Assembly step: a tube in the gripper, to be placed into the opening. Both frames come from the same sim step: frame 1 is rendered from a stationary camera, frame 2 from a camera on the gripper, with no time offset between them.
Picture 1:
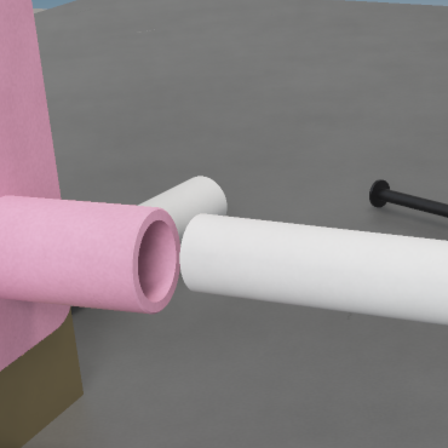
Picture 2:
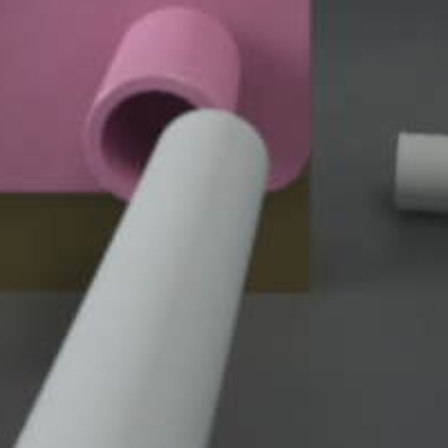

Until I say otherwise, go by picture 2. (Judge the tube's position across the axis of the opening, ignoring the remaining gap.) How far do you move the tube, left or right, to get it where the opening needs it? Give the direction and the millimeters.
8.5 mm left
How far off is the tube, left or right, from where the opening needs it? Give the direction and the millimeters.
8.5 mm right
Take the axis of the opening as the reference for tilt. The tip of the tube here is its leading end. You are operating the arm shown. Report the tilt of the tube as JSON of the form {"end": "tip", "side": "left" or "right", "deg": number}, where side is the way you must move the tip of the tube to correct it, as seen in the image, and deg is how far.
{"end": "tip", "side": "left", "deg": 4}
